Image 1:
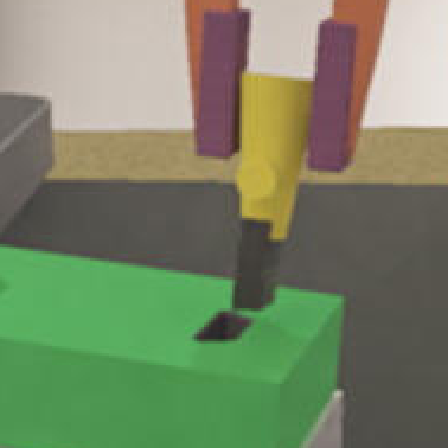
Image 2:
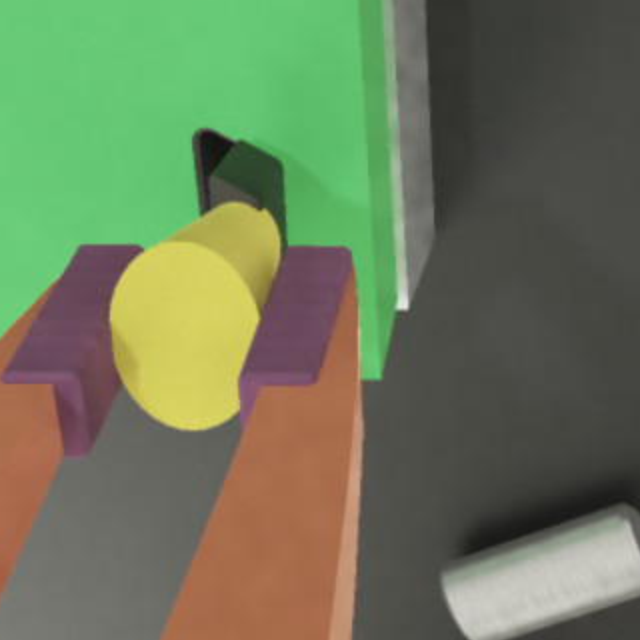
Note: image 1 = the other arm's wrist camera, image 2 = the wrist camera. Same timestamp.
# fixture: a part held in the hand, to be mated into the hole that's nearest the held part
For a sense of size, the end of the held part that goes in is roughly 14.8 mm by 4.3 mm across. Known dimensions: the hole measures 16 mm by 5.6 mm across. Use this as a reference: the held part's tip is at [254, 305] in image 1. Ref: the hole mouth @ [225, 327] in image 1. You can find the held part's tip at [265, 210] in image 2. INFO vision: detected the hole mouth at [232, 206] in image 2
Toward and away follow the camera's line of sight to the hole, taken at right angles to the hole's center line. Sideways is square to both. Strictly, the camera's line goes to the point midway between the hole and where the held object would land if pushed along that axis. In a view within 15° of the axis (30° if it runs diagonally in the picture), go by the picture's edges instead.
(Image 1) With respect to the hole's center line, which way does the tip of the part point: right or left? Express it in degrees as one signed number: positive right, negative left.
-2.6

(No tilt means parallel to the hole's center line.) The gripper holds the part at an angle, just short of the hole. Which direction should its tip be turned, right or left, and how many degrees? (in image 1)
Right, 2.6 degrees

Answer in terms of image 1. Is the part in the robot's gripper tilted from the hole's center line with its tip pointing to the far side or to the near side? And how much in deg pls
8.5° to the near side

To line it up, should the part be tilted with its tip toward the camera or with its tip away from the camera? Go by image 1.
Tilt it 8.5° with its tip away from the camera.
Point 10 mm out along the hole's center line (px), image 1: [229, 266]
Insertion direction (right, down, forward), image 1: [-0.05, 0.95, 0.32]
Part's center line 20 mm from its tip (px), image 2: [225, 274]
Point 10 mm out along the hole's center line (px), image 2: [212, 250]
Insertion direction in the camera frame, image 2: [-0.02, -0.48, 0.88]
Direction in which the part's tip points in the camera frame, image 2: [-0.03, -0.34, 0.94]
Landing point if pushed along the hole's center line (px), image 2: [271, 194]
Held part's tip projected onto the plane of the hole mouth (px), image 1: [252, 328]
